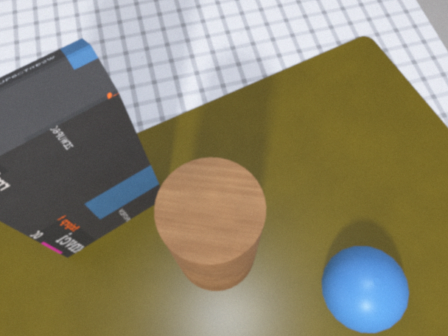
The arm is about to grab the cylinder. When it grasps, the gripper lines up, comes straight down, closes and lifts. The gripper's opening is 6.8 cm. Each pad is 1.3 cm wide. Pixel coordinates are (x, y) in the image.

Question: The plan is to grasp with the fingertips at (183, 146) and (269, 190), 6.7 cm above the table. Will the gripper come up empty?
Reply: Yes
